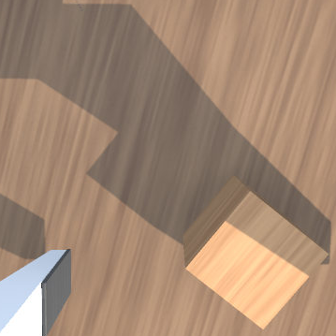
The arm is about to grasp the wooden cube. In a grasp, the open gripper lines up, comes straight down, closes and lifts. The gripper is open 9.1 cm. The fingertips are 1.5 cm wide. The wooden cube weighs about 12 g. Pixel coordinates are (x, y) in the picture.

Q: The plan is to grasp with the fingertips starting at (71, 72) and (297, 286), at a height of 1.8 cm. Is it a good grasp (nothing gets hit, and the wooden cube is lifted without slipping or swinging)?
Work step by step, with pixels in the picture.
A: Way in: clear.
The fingers overlap it by 1.0 cm from their tips.
Width at the pads: 2.7 cm
Once gripped, the pads press on it head-on.
Weight: about 12 g
Center of mass: (246, 243), 0.2 cm horizontally from the middle of where it's gripped
The pads can hold that.
Answer: Yes.
